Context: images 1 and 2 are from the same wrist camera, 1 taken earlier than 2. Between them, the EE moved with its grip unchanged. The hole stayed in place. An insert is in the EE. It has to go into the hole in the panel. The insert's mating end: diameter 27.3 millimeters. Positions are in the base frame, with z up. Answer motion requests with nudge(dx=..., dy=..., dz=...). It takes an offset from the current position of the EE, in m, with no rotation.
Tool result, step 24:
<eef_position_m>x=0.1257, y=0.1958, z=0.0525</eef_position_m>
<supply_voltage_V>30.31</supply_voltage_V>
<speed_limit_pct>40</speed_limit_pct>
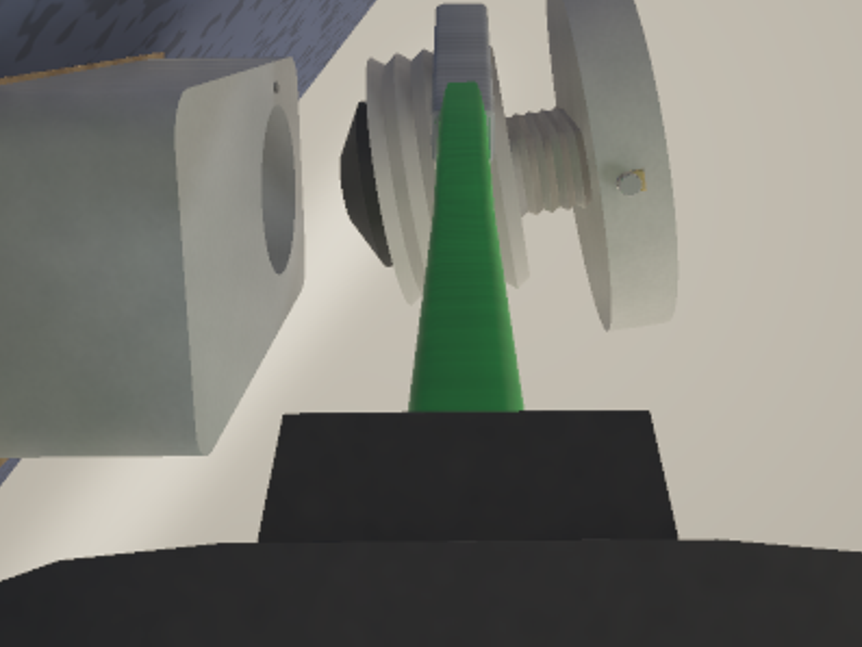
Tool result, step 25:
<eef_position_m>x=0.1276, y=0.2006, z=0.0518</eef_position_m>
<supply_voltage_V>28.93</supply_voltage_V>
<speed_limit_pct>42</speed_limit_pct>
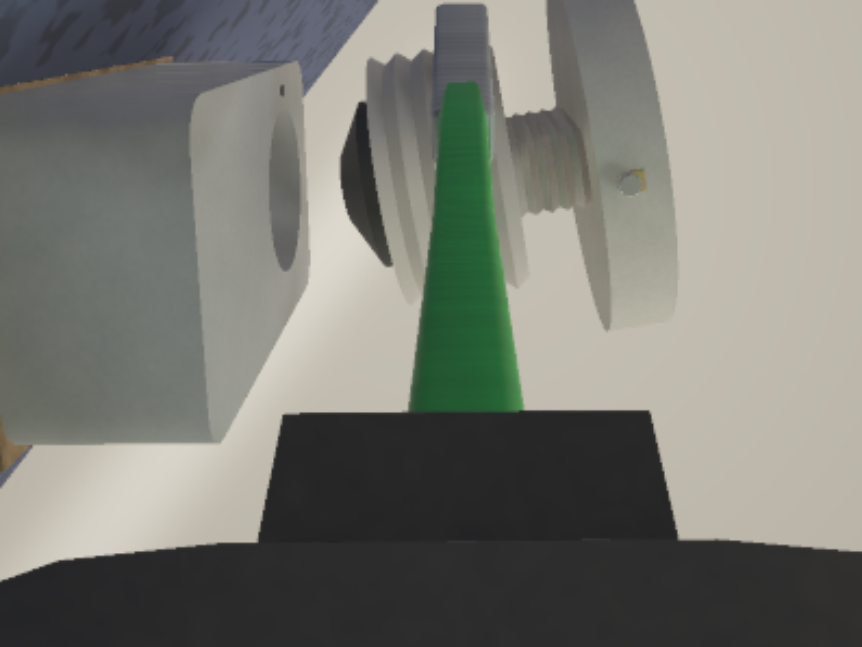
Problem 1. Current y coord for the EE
0.2006
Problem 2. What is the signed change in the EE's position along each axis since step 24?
x=0.0019, y=0.0048, z=-0.0007
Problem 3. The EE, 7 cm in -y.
nudge(dx=0.0000, dy=-0.0700, dz=0.0000)
